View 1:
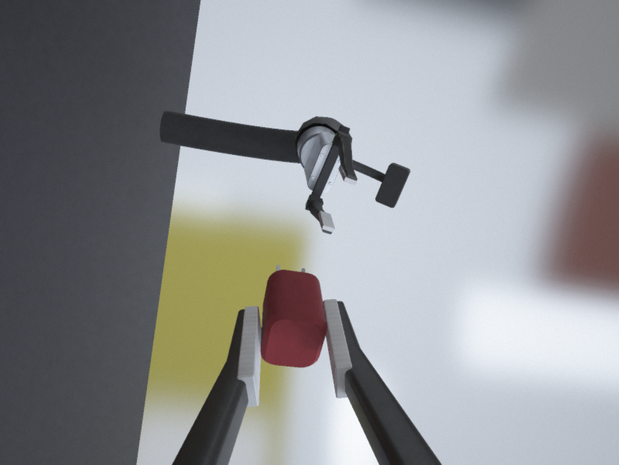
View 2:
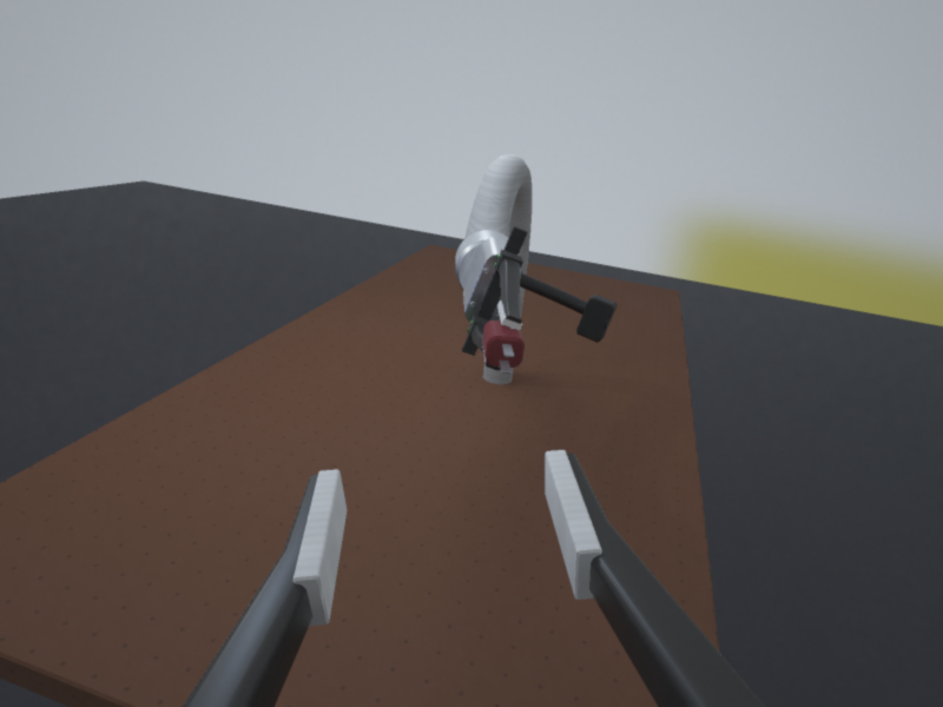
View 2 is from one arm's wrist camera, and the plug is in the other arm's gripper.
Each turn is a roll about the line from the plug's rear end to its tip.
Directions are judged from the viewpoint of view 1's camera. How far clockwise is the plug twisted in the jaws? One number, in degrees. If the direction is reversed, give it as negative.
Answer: 15

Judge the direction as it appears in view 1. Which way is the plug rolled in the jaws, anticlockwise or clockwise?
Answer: Clockwise

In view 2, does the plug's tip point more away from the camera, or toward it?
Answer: Toward

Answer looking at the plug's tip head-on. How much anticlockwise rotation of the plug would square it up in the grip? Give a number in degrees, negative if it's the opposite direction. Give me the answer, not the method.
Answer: -15

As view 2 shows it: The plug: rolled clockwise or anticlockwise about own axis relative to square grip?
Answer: Anticlockwise
